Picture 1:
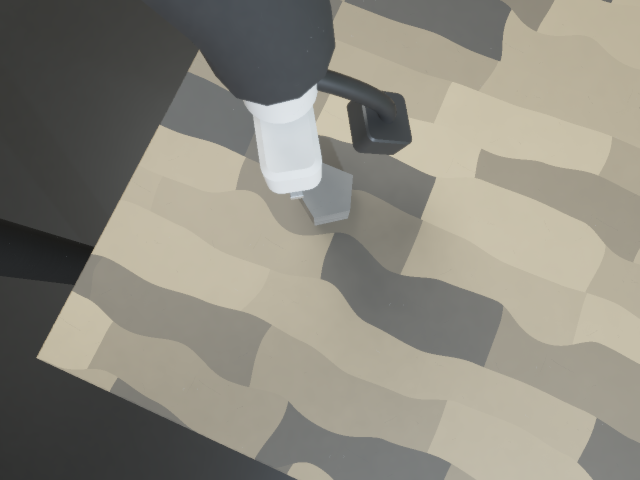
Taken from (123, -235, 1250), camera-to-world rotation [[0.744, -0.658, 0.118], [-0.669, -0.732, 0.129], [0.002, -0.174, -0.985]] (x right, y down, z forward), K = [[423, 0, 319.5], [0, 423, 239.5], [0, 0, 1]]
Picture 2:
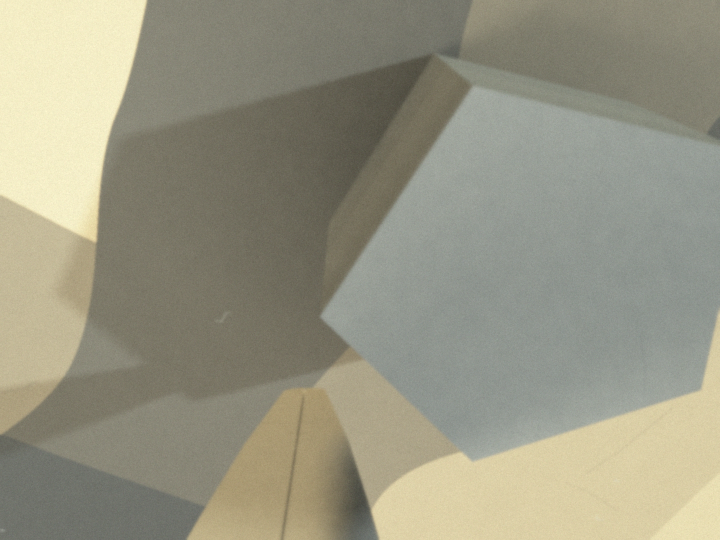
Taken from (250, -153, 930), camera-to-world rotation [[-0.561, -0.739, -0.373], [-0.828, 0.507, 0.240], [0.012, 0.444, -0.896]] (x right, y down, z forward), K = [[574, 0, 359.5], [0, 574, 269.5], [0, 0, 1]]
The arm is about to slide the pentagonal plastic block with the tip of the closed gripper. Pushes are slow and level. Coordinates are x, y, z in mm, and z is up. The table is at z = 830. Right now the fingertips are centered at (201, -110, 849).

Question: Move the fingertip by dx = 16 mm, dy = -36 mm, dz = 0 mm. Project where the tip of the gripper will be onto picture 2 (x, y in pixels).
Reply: (433, 221)

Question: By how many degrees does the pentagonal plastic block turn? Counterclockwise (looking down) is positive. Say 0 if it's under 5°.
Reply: -30

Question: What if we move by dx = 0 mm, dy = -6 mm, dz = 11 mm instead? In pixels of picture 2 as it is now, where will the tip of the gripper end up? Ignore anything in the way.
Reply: (334, 427)
